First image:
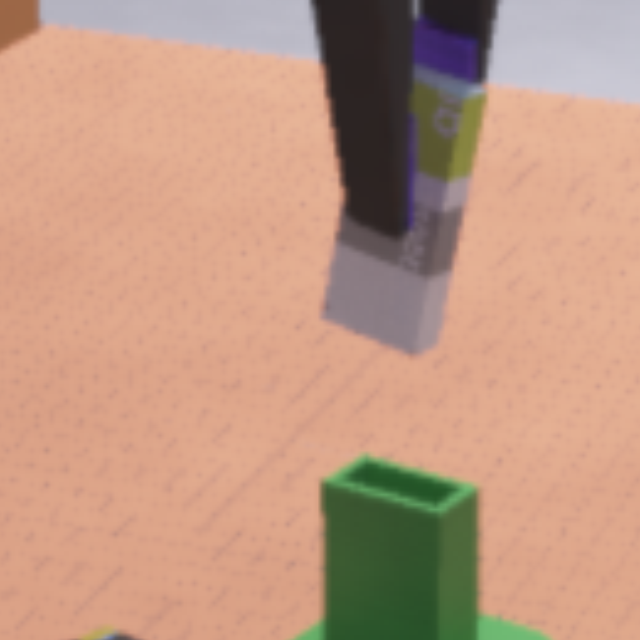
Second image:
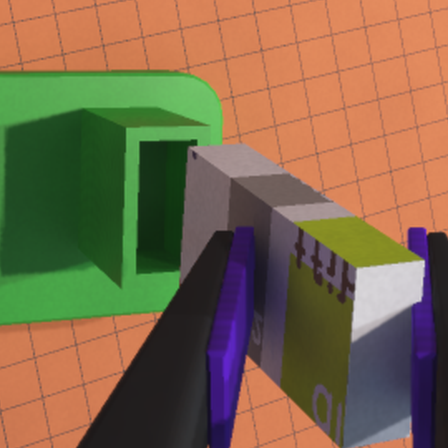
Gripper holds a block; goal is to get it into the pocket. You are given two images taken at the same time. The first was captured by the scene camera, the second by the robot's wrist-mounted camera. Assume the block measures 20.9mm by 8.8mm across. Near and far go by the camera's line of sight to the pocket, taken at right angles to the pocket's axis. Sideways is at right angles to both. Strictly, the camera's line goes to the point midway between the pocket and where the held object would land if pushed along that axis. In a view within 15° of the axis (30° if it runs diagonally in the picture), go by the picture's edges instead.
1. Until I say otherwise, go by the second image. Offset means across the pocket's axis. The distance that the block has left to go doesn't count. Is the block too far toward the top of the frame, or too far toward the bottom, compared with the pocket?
Too far toward the top

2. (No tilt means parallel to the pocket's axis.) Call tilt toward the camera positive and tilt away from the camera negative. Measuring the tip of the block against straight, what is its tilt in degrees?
+9°

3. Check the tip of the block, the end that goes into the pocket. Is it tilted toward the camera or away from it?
Toward the camera

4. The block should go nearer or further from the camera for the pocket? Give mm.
Further, 3.6 mm.

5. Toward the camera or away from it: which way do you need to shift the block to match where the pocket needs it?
Away

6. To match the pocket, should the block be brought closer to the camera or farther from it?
Farther

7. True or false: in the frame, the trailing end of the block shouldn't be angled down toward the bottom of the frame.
True

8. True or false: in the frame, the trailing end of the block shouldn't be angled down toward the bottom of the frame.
True
